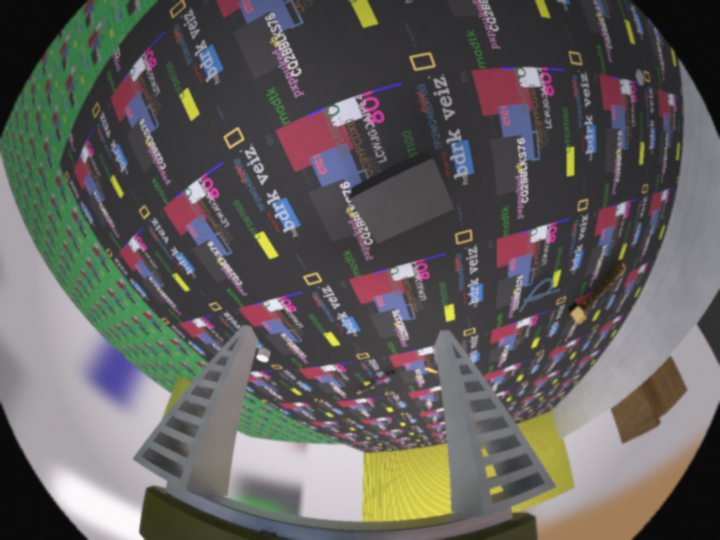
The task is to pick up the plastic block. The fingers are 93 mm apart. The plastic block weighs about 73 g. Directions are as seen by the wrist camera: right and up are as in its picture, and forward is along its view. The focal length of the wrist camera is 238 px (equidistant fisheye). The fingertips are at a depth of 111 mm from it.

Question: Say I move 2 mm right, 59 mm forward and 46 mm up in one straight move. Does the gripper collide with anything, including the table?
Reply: No.

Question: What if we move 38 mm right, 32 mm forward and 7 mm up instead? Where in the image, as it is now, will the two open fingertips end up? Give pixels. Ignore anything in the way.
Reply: (333, 311) and (476, 310)

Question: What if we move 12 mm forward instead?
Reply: (262, 328) and (430, 332)

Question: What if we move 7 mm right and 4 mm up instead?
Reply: (266, 327) and (451, 330)

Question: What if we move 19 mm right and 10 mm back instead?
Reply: (282, 341) and (479, 340)

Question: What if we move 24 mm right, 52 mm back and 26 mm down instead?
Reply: (269, 445) and (528, 430)

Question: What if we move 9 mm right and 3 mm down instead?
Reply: (270, 340) and (453, 342)

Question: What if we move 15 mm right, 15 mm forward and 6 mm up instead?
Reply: (288, 318) and (453, 319)

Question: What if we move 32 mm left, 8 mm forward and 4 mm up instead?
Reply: (213, 318) and (372, 327)
